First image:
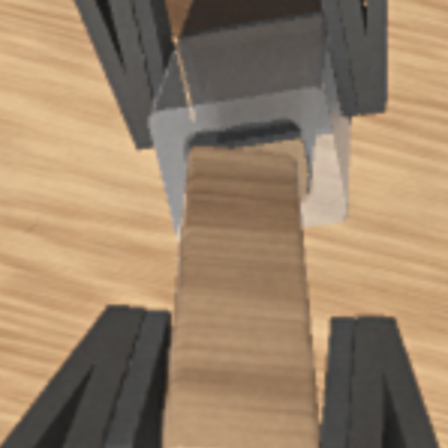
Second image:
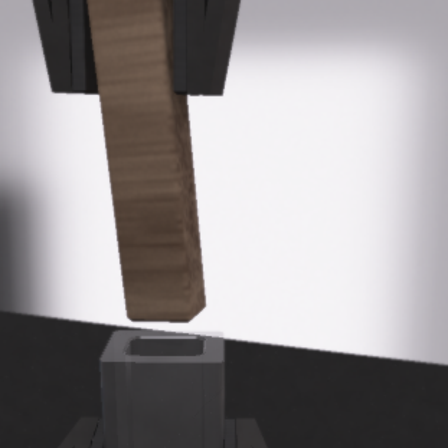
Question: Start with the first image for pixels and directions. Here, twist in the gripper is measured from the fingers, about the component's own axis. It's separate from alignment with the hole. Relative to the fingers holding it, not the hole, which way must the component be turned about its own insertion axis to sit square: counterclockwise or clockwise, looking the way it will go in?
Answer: Counterclockwise
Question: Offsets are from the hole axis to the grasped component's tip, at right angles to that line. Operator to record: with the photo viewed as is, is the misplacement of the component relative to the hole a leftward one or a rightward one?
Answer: Leftward
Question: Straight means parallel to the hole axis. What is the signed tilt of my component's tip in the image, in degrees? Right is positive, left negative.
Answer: -4°
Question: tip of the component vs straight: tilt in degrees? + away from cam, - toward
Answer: +2°
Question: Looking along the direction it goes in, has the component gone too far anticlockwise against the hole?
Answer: No
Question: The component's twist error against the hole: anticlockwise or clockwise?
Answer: The twist error is clockwise.
